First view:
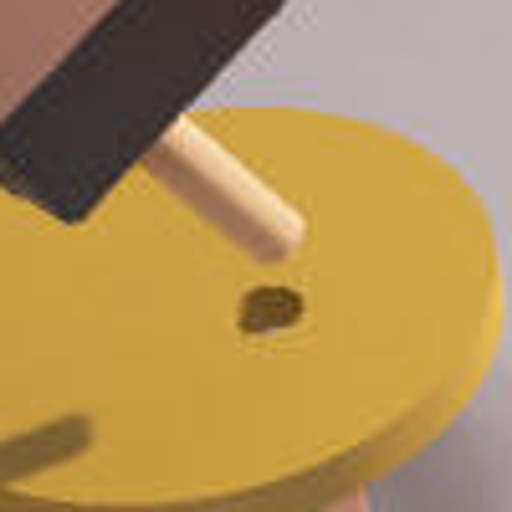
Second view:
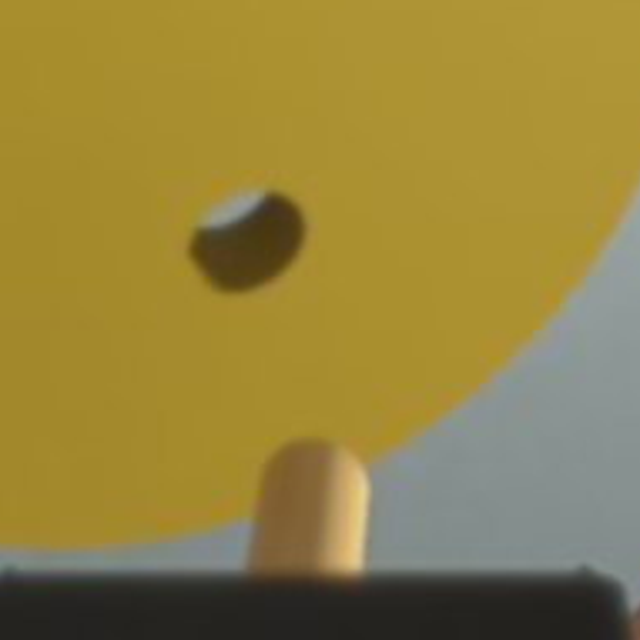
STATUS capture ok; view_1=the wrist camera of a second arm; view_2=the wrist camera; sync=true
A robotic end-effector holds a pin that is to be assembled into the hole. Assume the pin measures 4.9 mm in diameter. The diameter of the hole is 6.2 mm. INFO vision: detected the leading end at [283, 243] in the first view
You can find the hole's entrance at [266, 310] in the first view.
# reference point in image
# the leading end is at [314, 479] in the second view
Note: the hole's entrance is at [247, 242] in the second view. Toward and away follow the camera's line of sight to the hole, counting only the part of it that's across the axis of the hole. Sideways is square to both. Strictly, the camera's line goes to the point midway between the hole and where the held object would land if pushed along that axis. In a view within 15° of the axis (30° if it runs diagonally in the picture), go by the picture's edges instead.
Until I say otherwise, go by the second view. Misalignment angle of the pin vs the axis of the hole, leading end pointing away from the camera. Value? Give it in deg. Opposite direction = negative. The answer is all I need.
+22
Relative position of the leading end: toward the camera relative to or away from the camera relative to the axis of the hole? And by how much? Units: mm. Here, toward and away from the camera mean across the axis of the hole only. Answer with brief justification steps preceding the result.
The second view: leading end at [314, 479], hole at [247, 242]
The first view: leading end at [283, 243], hole at [266, 310]
Let g be the gap along the axis, d the offset away from the second view's camera, and s the offset to the right in the second view
s ≈ -1.5 mm
In the second view it looks 10.6 mm out along the axis: 0.71 g + 0.7 d + 0.01 s = 10.6
In the first view it looks 4.7 mm out along the axis: 0.76 g - 0.43 d + 0.49 s = 4.7
Solving: g = 10.0 mm, d = 5.0 mm
Final answer: Away, 5.0 mm
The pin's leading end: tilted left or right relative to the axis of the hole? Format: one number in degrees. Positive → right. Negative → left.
+18
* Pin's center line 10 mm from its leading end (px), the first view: [195, 169]
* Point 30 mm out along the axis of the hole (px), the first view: [175, 7]
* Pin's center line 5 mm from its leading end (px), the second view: [305, 548]
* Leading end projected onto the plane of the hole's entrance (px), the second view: [248, 324]
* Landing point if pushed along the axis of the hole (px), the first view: [309, 335]
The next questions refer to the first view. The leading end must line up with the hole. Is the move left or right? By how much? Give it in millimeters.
Left, 2.7 mm
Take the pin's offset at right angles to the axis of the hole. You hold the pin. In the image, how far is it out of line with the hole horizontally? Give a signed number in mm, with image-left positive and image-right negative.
-2.7 mm
